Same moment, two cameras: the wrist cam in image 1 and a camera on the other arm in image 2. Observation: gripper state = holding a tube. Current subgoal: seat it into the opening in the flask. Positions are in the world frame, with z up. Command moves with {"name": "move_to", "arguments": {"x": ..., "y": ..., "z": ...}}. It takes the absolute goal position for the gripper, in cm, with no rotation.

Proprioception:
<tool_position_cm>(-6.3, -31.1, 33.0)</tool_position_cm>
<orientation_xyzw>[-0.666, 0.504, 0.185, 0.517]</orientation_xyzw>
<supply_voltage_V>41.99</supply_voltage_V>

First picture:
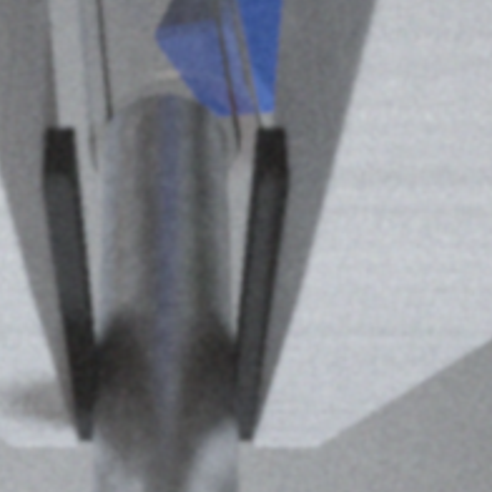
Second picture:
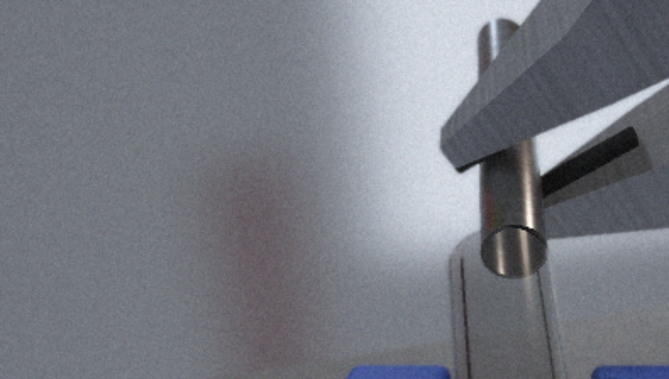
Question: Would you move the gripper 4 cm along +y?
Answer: {"name": "move_to", "arguments": {"x": -6.3, "y": -27.1, "z": 33.0}}
